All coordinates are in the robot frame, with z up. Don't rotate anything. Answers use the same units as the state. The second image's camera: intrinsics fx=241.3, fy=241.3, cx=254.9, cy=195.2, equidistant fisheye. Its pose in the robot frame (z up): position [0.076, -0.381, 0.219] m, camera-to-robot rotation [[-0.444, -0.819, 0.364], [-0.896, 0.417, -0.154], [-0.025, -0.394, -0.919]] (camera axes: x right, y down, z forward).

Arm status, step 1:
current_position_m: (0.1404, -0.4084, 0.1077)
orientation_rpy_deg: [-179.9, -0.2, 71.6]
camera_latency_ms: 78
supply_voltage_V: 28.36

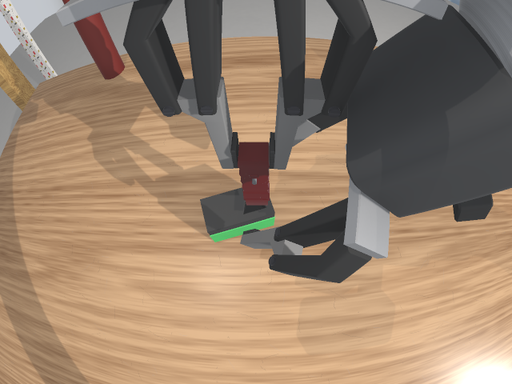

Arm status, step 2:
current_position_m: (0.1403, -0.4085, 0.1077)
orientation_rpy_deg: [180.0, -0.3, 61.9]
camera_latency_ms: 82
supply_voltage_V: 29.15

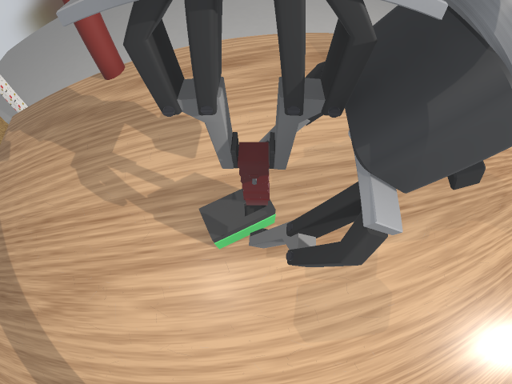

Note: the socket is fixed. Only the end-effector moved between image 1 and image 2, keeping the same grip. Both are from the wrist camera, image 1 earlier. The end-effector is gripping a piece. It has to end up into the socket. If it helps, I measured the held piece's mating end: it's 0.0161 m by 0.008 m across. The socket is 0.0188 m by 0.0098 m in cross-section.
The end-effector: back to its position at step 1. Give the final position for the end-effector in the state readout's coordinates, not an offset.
(0.1404, -0.4084, 0.1077)
